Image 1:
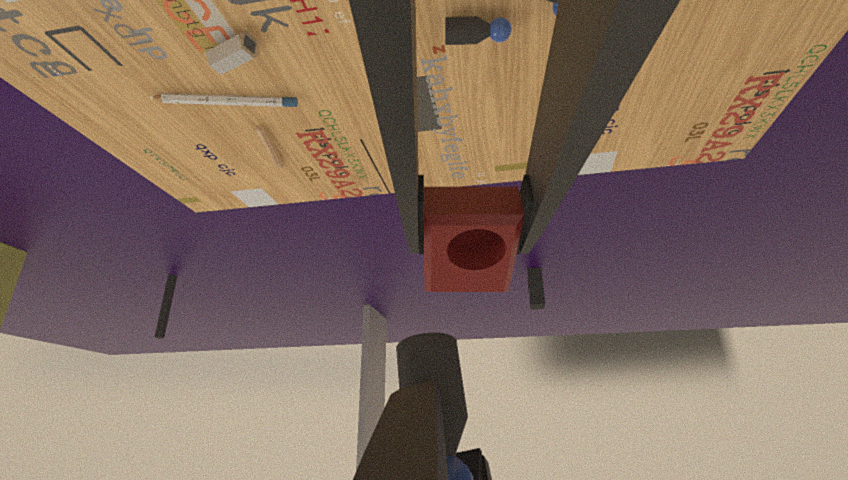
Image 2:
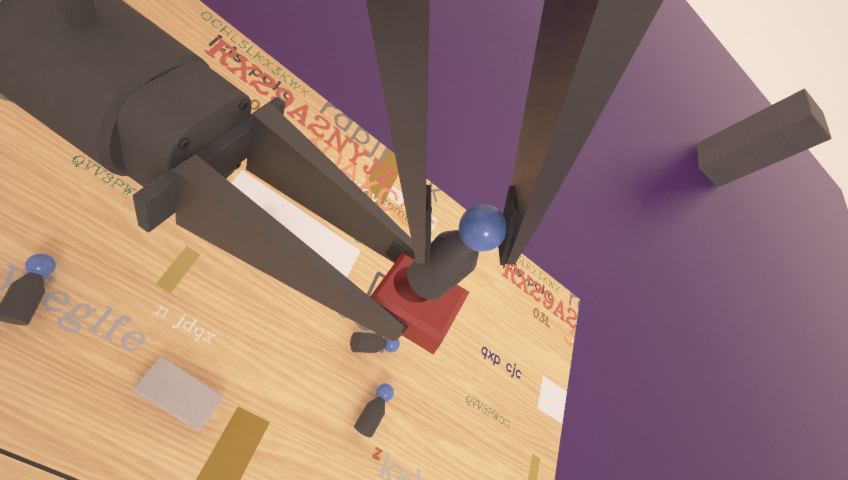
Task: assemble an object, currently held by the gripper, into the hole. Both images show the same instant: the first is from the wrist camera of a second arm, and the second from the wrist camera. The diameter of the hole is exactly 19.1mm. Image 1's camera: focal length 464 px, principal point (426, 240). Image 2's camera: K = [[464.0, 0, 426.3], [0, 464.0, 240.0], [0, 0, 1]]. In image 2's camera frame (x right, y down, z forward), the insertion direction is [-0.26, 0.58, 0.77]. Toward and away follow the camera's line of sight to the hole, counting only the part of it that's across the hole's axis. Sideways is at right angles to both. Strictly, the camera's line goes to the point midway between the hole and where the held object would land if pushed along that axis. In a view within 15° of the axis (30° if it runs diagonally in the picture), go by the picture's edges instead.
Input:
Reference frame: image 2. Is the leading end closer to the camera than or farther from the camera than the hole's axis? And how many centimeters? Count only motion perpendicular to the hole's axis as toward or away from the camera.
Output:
Closer, 1.65 cm
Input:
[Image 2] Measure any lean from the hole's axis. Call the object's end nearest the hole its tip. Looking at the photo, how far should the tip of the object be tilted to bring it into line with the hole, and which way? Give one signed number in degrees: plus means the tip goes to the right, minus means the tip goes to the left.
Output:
14°
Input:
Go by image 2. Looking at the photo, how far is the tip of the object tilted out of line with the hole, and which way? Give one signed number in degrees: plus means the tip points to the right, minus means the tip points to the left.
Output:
-14°
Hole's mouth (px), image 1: (476, 250)
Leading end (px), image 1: (426, 343)
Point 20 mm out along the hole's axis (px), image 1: (481, 300)
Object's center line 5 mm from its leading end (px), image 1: (428, 360)
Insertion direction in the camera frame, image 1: [0.00, -0.71, 0.71]
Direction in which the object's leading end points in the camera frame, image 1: [-0.11, -0.84, 0.52]
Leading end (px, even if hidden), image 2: (426, 279)
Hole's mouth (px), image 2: (414, 283)
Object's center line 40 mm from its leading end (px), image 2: (489, 221)
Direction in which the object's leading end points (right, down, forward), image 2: [-0.49, 0.52, 0.70]
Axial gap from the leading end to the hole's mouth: 3.07 cm
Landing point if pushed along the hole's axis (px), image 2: (408, 316)
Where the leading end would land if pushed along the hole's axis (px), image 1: (426, 262)
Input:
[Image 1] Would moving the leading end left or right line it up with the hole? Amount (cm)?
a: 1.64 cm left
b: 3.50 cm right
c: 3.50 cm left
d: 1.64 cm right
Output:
d
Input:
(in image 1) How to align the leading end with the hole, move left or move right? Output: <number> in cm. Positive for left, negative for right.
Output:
-1.64
